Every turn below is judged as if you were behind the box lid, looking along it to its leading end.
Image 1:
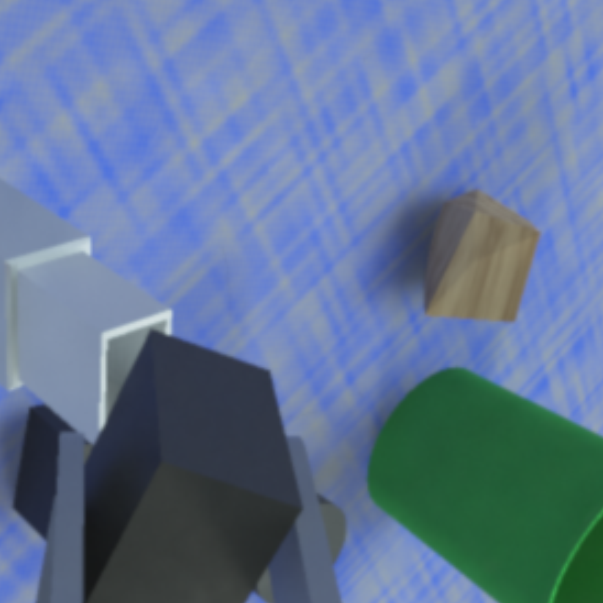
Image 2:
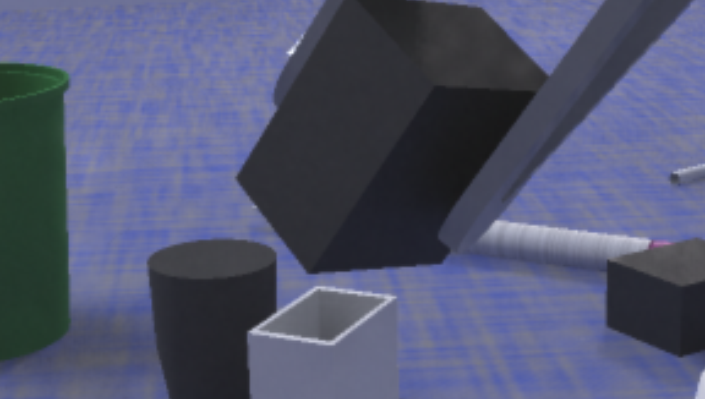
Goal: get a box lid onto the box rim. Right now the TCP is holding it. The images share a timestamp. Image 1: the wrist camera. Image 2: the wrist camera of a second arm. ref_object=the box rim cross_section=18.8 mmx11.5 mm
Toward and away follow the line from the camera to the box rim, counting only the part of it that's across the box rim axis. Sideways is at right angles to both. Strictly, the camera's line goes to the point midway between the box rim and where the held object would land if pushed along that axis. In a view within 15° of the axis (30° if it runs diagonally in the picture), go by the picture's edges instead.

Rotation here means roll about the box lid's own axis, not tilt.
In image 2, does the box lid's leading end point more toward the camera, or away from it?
away
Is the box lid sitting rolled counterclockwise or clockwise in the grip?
clockwise
